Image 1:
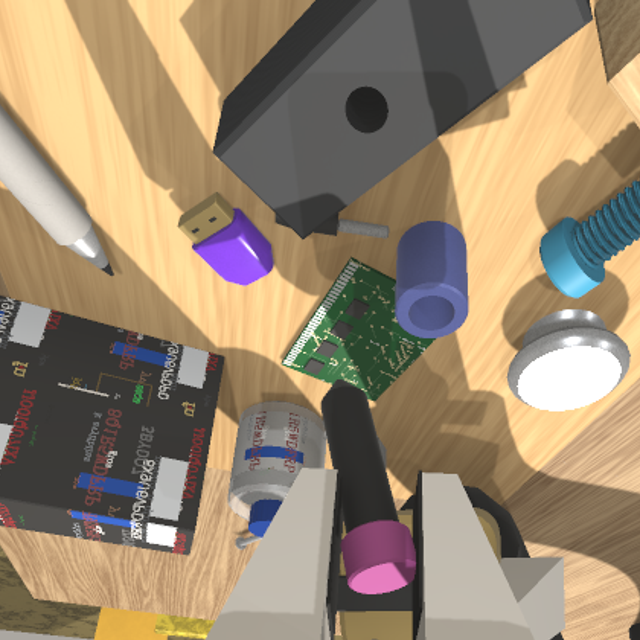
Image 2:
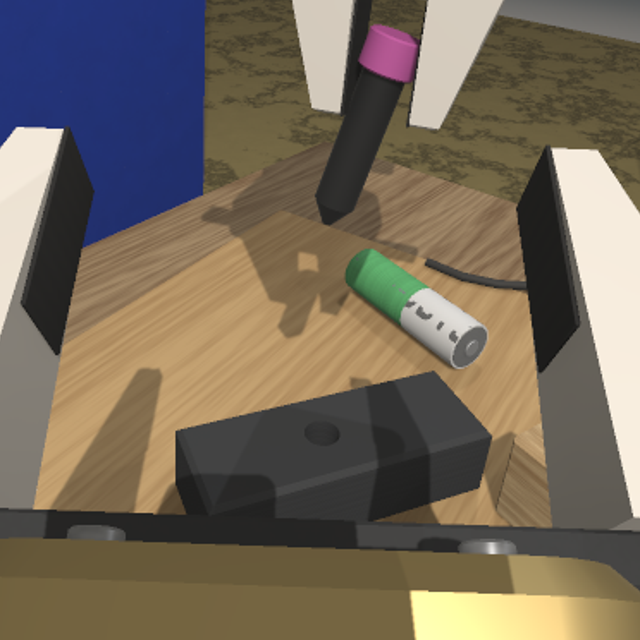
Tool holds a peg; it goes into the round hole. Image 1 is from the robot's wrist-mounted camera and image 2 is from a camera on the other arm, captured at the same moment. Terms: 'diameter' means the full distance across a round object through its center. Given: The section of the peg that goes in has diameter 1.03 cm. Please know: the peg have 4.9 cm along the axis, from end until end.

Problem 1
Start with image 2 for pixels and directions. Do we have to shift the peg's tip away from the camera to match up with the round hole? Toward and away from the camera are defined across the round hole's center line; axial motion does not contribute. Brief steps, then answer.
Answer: Image 2: tip at (326, 223), round hole at (322, 433)
Image 1: tip at (339, 382), round hole at (366, 110)
Let g be the gap along the axis, d the offset away from image 2's camera, and s the offset to the right in image 2
s ≈ -4.9 mm
In image 2 it looks 50.5 mm out along the axis: 0.74 g + 0.68 d + 0.01 s = 50.5
In image 1 it looks 48.3 mm out along the axis: 0.51 g - 0.83 d - 0.24 s = 48.3
Solving: g = 77.0 mm, d = -9.5 mm
Final answer: Yes
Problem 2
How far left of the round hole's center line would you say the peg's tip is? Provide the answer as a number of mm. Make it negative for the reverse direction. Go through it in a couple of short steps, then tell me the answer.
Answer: Tip at (326, 223), round hole at (322, 433)
Gap along the axis ≈ 77.4 mm
Pushed straight in, it lands at (303, 453)
Its miss has a component of 16.0 px left
Scale that way ≈ 3.3 px/mm
Offset = 16.0 / 3.3 = 4.8 mm
Final answer: +4.8
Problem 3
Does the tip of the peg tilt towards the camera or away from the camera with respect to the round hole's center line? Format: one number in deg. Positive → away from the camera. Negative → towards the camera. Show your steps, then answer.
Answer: If it were straight, the peg would be seen about 63° from end-on
It's seen about 67° from end-on
Its back end leans 67 - 63 = 4° away from the camera, so its tip points towards the camera
Final answer: -4
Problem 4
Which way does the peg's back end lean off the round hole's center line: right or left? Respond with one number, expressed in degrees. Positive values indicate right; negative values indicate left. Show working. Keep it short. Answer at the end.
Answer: Tip at (326, 223)
30 mm back along its center line: (369, 113)
If it were straight, that would be at (337, 108)
The difference has a component of 32.2 px right
At about 4.32 px/mm, that's 32.2 / 4.32 = 7.5 mm
Its back end leans asin(7.5 / 30) = 14° that way, so its tip points left
Final answer: +14
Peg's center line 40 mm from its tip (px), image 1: (374, 536)
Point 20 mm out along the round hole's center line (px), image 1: (363, 162)
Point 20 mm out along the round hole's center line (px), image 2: (327, 382)
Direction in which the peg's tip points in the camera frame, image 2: [-0.32, 0.85, 0.42]
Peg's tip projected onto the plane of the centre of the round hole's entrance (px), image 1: (356, 151)
